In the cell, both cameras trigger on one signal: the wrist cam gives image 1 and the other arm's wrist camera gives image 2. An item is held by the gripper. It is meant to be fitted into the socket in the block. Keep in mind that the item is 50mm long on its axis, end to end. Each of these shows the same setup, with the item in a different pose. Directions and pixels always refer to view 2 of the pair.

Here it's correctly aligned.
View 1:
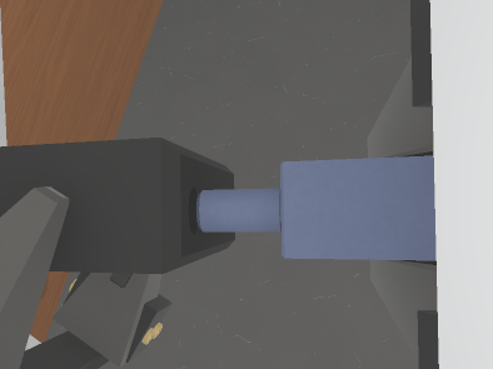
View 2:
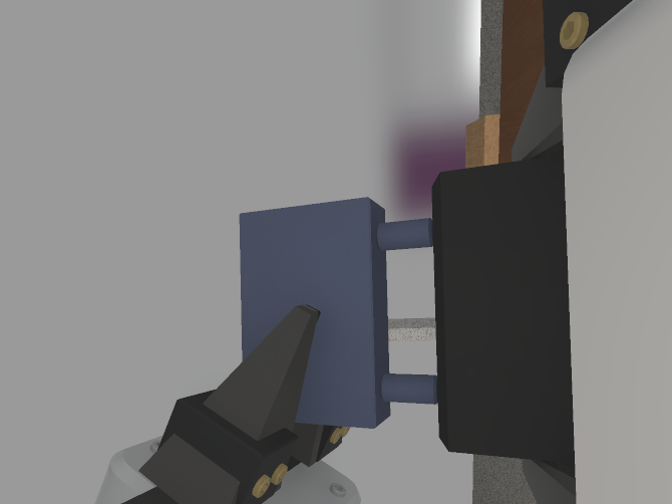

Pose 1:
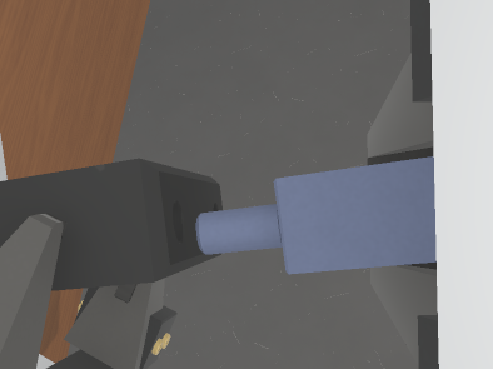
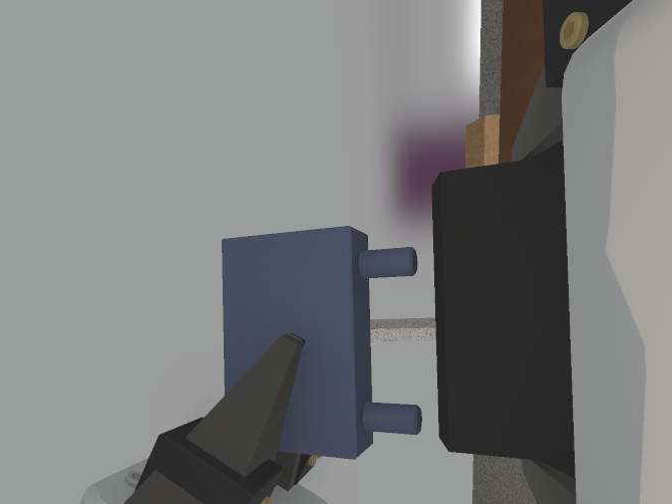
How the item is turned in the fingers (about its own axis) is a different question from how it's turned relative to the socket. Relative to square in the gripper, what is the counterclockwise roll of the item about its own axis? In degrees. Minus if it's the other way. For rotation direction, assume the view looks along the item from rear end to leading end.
0
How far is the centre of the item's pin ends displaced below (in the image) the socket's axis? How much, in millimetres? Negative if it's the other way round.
+6.9
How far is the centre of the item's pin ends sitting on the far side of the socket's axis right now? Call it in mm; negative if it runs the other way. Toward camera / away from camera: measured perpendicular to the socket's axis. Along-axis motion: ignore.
-2.3
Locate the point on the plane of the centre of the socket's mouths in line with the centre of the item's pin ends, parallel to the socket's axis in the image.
[439, 340]
